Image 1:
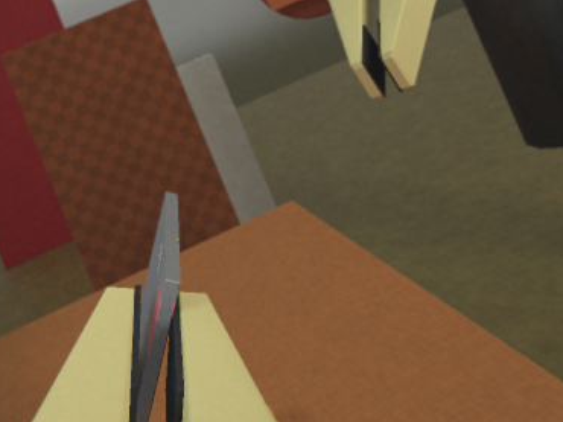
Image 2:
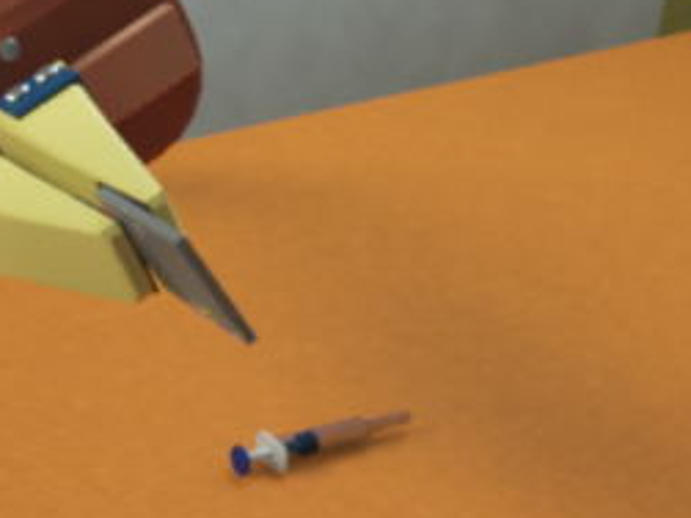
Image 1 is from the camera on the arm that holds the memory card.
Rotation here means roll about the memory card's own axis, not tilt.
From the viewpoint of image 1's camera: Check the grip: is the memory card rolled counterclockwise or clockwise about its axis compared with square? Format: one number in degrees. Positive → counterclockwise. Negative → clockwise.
-9
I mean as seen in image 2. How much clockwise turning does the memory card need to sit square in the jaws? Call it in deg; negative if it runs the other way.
9
